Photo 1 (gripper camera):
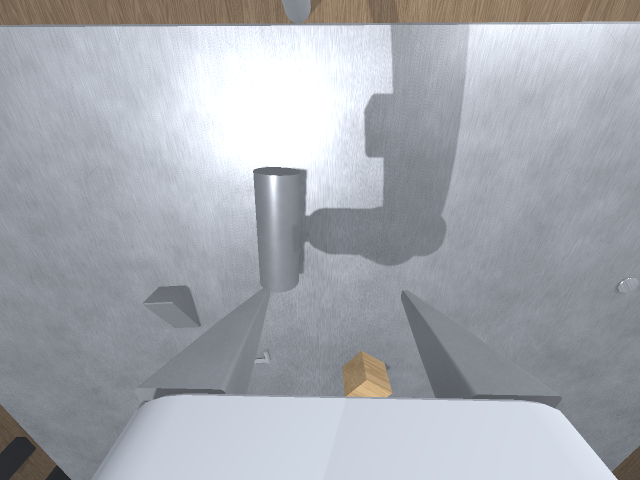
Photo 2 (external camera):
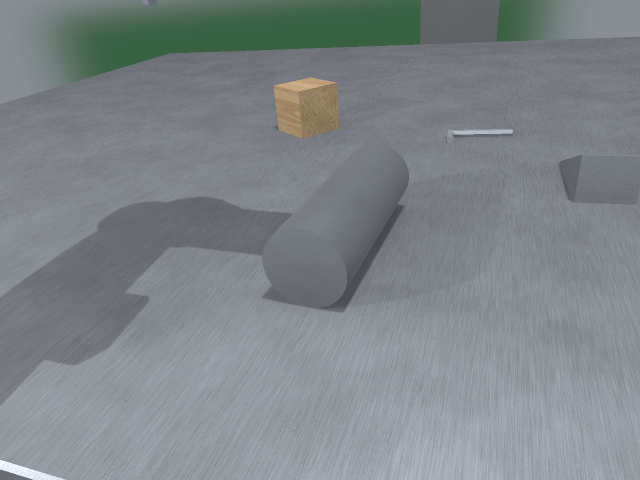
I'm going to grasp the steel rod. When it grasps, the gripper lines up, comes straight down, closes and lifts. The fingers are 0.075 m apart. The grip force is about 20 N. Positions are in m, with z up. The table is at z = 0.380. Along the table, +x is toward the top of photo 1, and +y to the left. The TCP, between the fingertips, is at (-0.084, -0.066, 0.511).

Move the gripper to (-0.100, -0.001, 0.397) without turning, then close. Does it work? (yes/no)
yes

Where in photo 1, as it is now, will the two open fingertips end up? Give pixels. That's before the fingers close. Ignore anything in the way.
(228, 234) and (302, 235)
